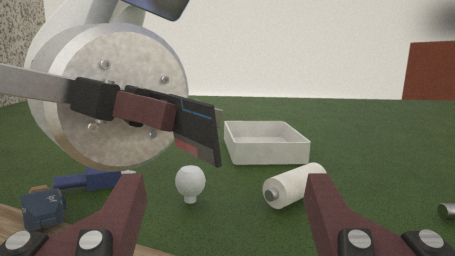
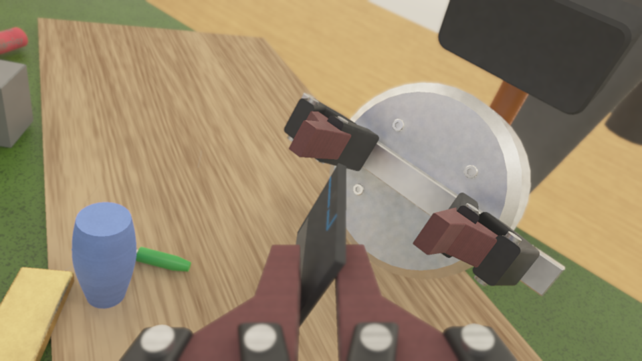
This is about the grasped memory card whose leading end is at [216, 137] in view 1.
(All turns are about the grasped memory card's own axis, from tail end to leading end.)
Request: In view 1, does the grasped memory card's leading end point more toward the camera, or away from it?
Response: toward
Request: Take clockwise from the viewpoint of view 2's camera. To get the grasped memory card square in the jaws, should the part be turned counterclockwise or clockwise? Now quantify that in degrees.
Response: counterclockwise, 25.2°
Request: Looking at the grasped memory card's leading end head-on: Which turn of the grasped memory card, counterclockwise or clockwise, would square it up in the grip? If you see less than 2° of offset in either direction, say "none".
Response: clockwise
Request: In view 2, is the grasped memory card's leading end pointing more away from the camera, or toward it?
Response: away
